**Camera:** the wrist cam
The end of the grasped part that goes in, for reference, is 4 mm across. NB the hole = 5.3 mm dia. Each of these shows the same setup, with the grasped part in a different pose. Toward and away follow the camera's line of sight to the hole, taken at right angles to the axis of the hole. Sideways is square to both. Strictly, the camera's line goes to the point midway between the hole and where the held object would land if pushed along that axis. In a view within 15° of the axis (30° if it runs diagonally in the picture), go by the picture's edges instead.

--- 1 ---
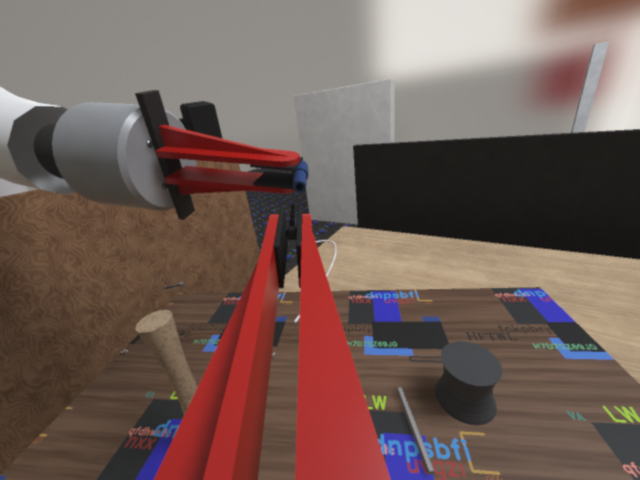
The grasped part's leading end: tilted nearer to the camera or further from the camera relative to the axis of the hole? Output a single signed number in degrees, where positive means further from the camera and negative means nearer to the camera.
0.0
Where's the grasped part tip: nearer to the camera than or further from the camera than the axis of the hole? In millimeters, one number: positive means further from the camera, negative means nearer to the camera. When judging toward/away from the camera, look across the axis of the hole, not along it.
-0.2
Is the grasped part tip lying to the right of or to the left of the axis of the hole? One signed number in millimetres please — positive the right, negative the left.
-2.4
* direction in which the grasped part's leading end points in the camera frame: [-0.04, -0.58, 0.81]

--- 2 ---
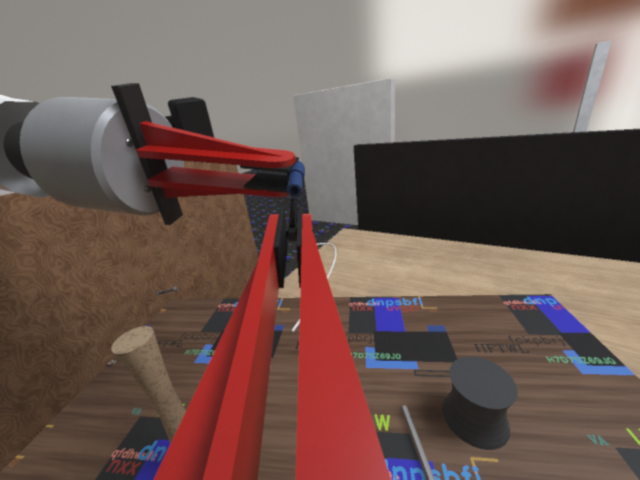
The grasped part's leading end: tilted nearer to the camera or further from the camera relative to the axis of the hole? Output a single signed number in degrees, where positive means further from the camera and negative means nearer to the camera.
-10.2
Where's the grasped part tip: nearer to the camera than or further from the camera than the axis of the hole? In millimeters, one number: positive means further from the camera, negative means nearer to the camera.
1.9
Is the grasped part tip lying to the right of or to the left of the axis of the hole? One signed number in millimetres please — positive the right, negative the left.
0.2
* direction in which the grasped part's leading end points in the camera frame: [-0.04, -0.72, 0.70]

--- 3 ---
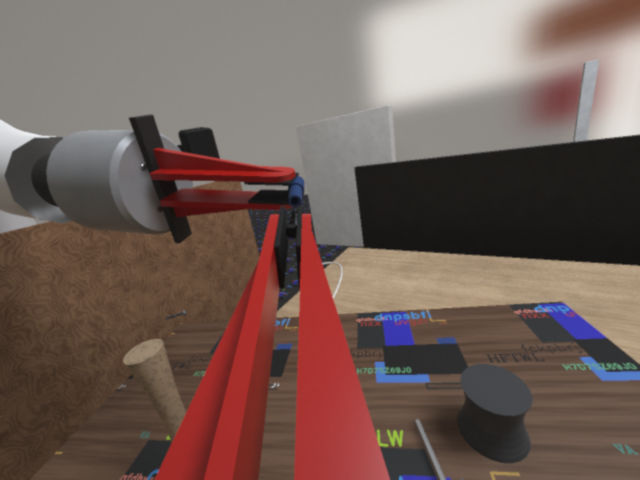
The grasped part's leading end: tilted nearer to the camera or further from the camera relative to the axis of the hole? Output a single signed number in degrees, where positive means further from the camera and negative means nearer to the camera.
5.6
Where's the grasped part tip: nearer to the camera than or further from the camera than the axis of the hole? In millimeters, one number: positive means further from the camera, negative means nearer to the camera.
1.1
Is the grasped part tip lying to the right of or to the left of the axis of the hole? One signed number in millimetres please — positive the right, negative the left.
0.7
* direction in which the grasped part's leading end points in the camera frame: [-0.04, -0.41, 0.91]

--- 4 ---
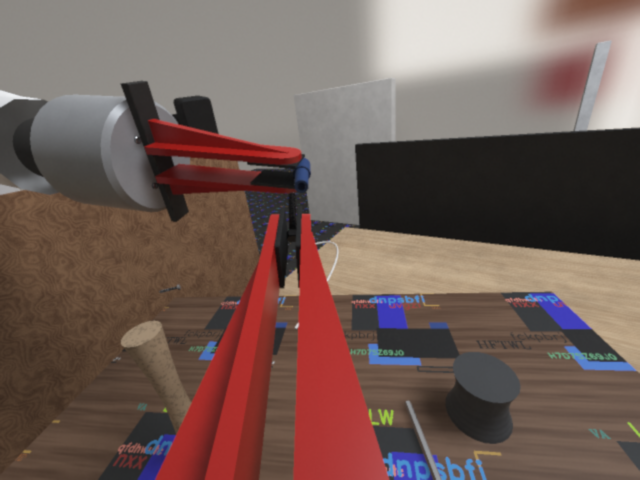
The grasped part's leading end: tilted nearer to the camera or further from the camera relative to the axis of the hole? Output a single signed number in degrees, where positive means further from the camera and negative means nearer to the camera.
-20.5
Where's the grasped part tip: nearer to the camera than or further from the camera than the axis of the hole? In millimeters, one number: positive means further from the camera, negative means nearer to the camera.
-0.7
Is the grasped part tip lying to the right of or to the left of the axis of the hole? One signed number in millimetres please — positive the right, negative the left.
-5.2
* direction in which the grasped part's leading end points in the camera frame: [-0.07, -0.83, 0.55]

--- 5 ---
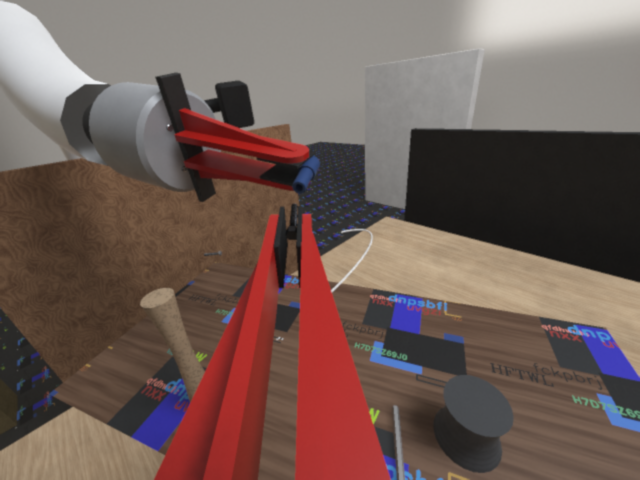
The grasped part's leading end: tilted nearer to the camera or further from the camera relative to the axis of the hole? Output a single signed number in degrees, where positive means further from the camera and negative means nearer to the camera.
10.6
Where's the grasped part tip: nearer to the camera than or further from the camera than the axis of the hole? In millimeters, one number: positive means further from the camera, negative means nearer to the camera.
2.6
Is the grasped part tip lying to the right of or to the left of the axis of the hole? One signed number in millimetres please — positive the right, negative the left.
2.6
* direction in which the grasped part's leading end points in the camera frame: [-0.04, -0.58, 0.81]

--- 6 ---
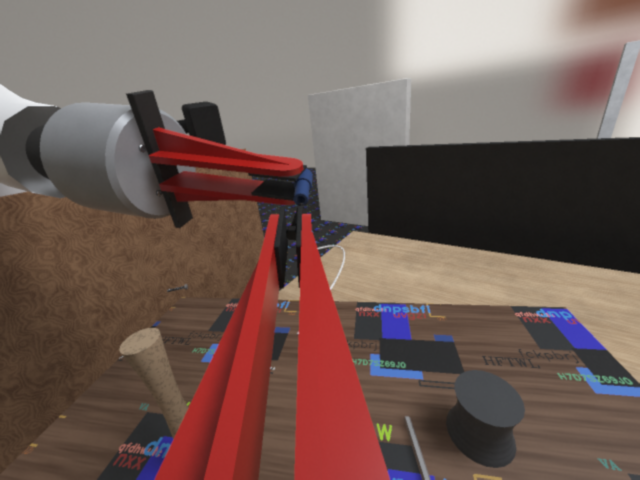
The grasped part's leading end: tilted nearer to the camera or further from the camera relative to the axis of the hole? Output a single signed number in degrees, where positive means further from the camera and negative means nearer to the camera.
-1.2
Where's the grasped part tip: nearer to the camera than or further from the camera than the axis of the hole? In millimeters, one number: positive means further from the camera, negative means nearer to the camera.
0.9
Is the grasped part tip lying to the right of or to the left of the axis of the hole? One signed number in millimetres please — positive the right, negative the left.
0.9
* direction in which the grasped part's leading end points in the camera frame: [0.11, -0.58, 0.80]

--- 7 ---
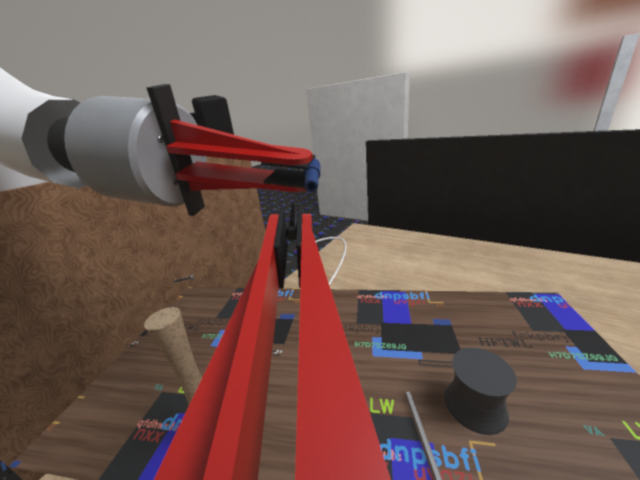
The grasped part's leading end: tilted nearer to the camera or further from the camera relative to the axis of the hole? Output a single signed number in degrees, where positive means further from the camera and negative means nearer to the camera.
1.5
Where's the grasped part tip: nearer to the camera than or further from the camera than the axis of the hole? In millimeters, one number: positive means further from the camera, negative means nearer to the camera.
3.1
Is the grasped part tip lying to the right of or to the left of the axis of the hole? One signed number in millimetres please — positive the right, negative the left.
-9.1
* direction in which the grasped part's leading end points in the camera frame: [-0.04, -0.58, 0.81]
